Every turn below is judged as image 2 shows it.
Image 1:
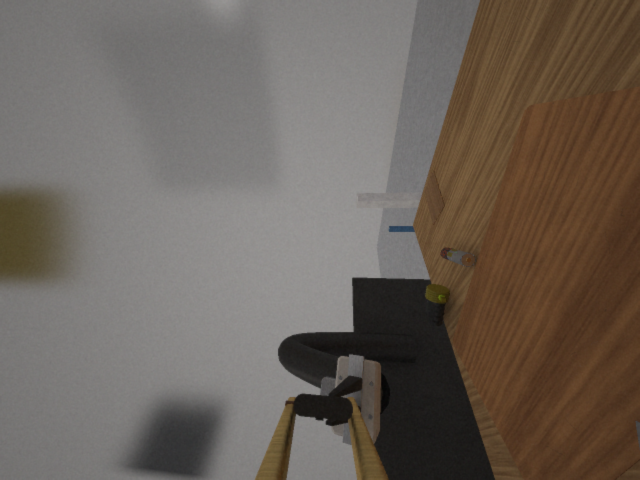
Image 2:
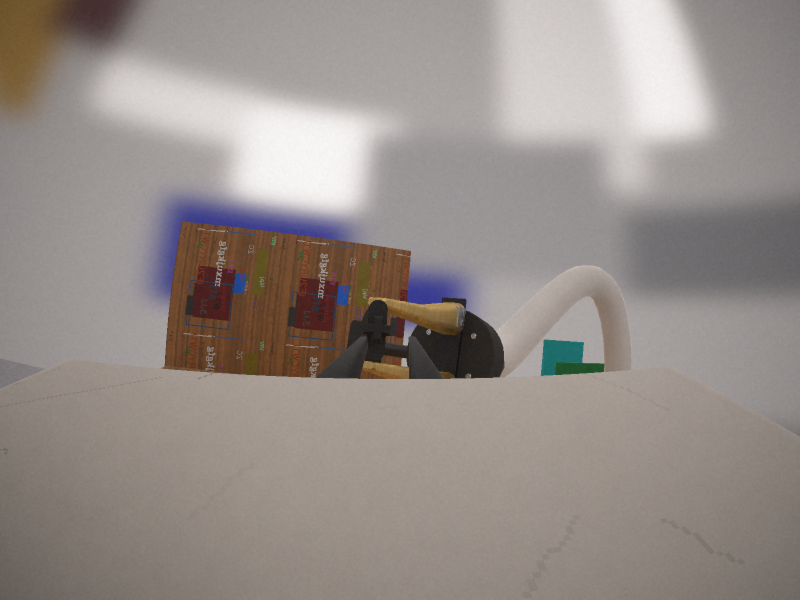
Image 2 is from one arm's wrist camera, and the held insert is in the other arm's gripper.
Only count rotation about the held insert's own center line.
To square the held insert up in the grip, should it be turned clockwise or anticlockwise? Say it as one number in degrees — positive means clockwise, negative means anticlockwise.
4.1
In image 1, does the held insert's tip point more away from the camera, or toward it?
Away
